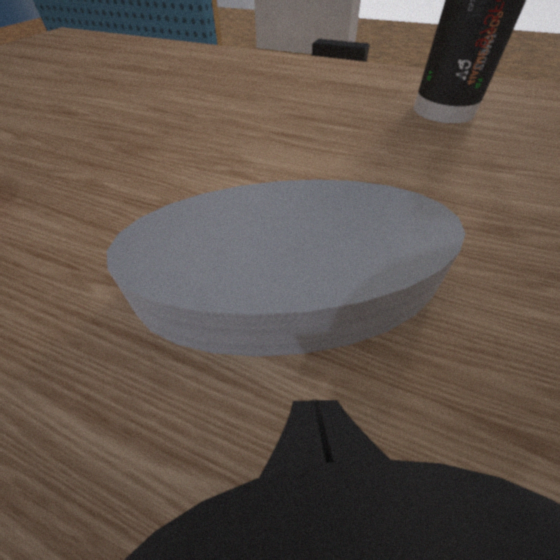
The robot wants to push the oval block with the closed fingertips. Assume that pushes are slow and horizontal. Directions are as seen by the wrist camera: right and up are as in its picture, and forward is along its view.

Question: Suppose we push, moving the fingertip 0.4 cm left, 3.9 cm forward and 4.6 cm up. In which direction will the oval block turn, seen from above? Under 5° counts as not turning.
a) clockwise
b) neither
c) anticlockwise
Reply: b

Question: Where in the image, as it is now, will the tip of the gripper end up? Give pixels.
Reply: [294, 278]

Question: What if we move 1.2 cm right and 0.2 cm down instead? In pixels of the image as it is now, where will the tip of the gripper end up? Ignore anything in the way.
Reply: [351, 431]

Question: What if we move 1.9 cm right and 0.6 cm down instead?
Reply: [374, 442]

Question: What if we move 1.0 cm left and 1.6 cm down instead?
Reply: [282, 474]

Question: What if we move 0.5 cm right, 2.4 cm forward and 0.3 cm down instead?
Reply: [320, 404]

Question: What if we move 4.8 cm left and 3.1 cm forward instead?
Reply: [189, 389]

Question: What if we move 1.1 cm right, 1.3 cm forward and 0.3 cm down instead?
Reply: [342, 415]

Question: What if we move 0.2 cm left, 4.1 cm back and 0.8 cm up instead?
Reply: [326, 483]
